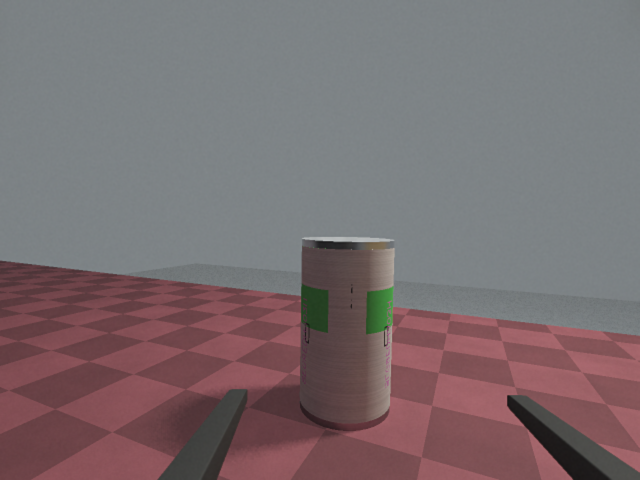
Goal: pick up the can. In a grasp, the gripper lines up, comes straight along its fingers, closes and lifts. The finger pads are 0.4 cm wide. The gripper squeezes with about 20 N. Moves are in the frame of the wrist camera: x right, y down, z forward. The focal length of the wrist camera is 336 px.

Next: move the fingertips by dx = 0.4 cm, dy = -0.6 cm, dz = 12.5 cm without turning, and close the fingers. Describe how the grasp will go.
A finger catches its edge, and pushes it aside.
